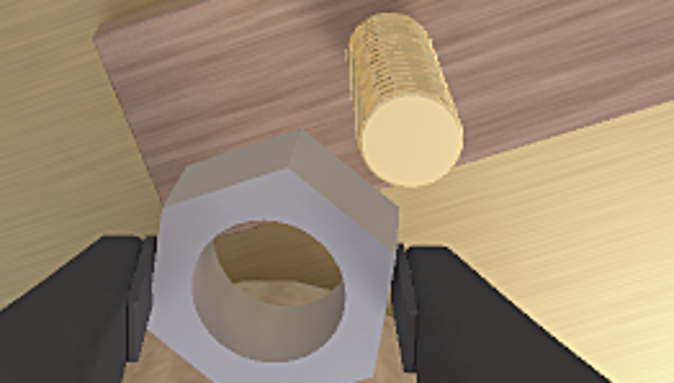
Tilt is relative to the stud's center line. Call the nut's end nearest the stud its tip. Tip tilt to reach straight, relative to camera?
4.5° toward the camera.
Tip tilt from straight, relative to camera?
4.5° away from the camera.
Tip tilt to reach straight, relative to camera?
4.5° toward the camera.
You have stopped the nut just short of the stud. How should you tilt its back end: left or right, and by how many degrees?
Right, 5.8°
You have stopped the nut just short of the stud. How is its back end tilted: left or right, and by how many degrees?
Left, 5.8°
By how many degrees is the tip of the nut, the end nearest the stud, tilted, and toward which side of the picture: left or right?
5.8° to the right
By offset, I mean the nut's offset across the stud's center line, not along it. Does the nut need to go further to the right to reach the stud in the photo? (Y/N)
Y
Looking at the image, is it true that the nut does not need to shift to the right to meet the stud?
No
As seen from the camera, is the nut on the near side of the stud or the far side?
near
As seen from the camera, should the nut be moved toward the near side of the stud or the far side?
far
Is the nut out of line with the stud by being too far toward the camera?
Yes
